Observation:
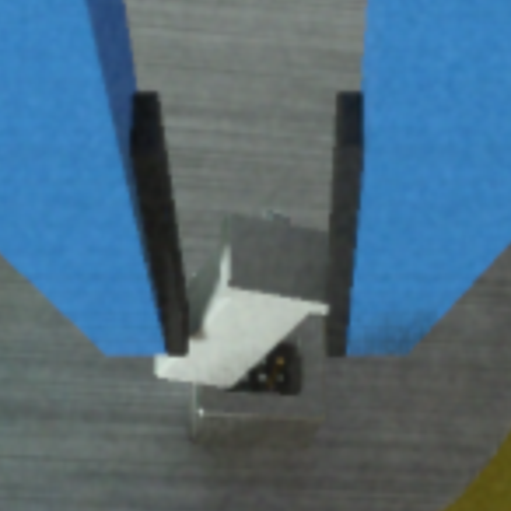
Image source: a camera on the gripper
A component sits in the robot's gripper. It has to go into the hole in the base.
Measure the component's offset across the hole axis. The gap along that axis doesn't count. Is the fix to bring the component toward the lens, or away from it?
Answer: Away from the lens, 4 mm.
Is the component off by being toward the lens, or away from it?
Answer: Toward the lens, 4 mm.
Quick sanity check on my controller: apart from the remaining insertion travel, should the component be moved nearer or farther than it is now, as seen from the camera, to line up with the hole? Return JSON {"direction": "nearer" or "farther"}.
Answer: {"direction": "farther"}
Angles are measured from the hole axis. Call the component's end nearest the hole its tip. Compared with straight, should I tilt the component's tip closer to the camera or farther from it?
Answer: Farther from the camera.
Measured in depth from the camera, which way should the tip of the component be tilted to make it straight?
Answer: Away from the camera
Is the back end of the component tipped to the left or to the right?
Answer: right
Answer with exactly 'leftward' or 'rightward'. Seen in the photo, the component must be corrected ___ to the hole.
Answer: rightward
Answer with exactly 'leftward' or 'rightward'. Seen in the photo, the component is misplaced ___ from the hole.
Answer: leftward
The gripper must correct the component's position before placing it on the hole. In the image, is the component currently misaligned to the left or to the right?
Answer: To the left
